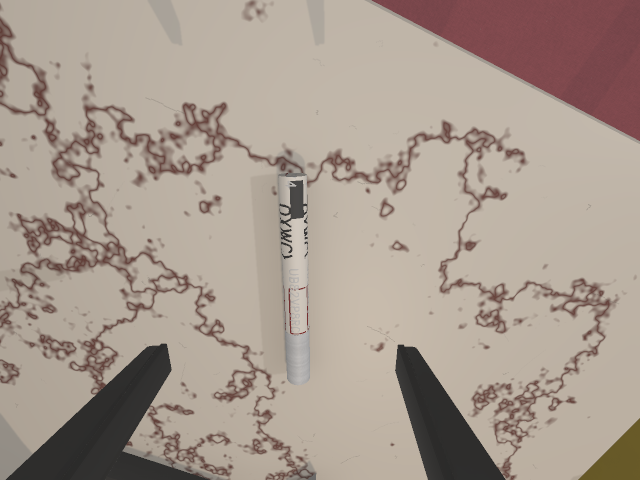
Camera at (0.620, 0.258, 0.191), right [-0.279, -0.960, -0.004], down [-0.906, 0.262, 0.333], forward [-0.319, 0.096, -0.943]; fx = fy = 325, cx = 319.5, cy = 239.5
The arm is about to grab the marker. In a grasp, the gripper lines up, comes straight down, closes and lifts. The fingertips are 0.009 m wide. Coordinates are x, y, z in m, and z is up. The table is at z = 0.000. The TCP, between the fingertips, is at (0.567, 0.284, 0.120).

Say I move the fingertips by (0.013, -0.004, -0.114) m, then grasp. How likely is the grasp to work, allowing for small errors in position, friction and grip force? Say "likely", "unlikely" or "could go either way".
likely

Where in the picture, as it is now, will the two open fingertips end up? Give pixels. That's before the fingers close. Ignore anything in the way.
(252, 206) and (355, 206)
